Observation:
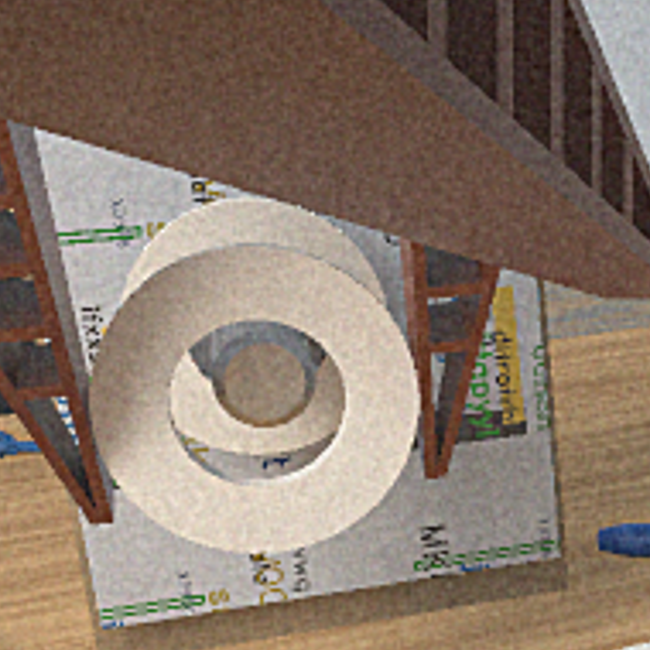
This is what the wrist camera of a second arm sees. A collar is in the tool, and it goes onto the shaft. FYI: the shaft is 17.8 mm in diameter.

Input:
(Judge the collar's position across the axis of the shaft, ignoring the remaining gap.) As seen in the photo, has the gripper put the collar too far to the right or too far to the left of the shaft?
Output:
It has put it too far to the left.
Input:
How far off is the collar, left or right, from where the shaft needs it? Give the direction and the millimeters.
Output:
1.3 mm left
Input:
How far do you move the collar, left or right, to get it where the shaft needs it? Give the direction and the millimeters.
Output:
1.3 mm right
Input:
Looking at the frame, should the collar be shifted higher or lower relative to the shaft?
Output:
Higher
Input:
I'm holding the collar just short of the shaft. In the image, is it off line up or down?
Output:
down
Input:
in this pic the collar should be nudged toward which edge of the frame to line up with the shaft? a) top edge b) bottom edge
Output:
a
